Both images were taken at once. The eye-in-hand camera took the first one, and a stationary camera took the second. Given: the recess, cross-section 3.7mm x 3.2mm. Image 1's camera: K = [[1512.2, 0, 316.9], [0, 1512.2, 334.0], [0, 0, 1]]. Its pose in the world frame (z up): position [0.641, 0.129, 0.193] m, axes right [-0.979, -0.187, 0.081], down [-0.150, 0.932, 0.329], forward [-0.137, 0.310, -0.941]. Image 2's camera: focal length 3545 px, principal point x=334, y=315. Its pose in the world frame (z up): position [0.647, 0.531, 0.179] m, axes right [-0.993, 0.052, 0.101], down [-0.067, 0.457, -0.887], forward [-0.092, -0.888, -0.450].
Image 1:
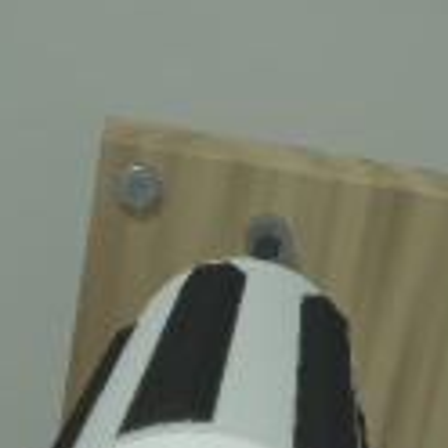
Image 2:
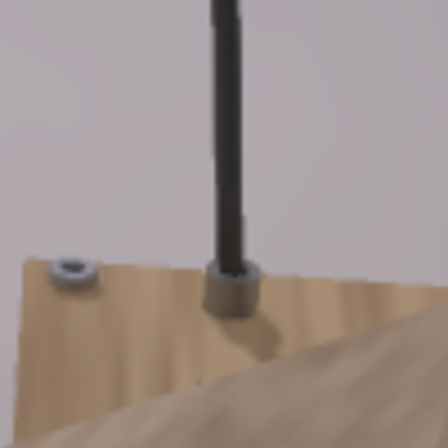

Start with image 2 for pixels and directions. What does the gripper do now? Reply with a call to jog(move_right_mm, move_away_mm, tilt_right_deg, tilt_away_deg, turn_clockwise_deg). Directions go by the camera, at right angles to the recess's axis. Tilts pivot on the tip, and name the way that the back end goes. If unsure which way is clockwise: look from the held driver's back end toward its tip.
jog(0.5, 0.0, 6, -4, 13)
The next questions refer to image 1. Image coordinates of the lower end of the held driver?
x=265, y=246
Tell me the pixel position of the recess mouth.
x=268, y=246
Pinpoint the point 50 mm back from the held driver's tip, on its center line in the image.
x=246, y=337
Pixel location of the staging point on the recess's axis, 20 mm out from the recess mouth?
x=277, y=293
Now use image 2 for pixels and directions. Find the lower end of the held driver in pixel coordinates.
x=229, y=266
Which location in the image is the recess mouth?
x=233, y=269
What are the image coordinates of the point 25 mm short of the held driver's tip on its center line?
x=226, y=51
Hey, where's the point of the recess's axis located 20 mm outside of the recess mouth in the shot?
x=250, y=104
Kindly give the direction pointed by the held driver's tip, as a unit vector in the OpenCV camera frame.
[0.00, 0.92, 0.38]
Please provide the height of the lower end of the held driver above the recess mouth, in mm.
0 mm
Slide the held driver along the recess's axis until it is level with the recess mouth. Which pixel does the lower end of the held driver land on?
x=229, y=269
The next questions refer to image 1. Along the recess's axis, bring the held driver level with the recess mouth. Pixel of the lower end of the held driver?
x=264, y=245
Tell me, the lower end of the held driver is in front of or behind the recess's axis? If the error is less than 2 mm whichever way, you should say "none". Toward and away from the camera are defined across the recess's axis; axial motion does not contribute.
none
